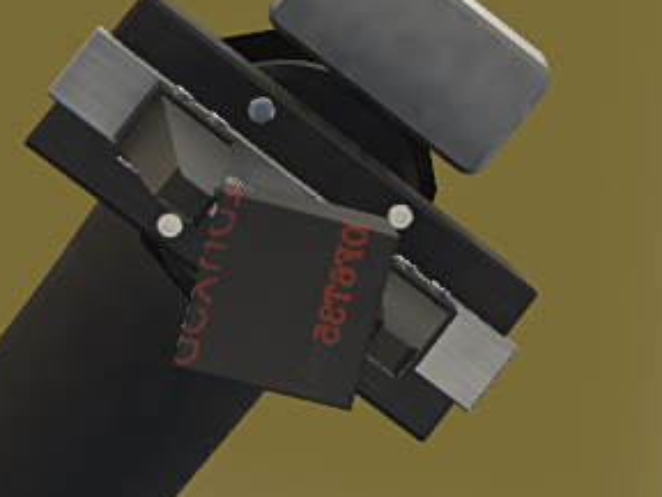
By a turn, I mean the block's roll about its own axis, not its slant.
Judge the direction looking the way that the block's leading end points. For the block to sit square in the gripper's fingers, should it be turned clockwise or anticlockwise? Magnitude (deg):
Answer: 23° anticlockwise

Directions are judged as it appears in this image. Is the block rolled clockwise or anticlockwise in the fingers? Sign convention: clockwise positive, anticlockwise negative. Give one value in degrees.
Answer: -23
